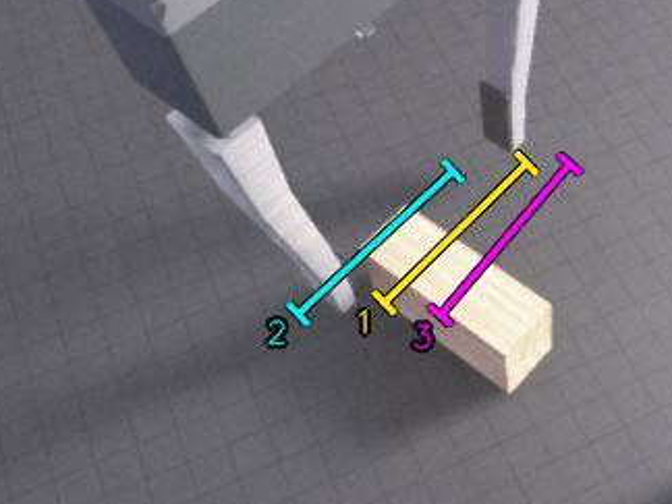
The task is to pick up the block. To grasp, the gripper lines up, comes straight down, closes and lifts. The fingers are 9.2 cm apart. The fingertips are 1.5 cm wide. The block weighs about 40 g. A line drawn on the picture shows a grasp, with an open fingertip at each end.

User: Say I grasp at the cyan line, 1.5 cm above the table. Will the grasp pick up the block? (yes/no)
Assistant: no
